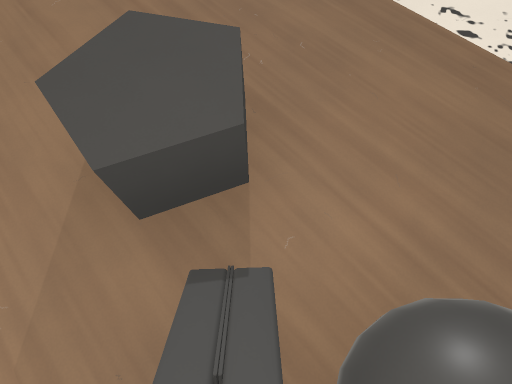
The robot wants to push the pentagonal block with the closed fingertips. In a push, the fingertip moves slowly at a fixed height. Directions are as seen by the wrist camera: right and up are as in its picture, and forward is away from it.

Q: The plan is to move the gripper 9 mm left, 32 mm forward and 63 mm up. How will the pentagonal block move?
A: It slides, and turns counterclockwise by about 20° (seen from above).
